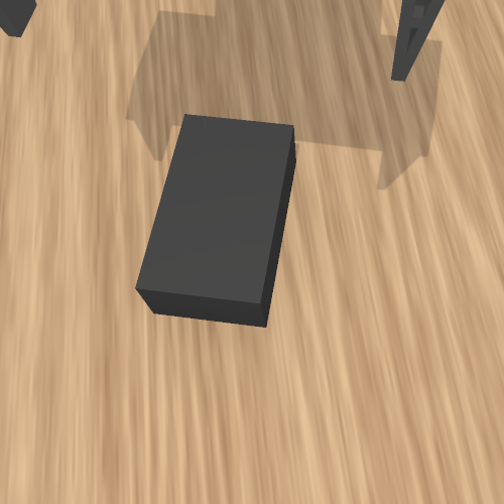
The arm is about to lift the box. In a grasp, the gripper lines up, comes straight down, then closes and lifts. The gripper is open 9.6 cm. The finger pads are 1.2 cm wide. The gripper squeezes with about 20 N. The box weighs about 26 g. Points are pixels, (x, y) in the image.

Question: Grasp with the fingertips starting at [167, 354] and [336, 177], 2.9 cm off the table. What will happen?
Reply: The fingers miss it, and close on air.
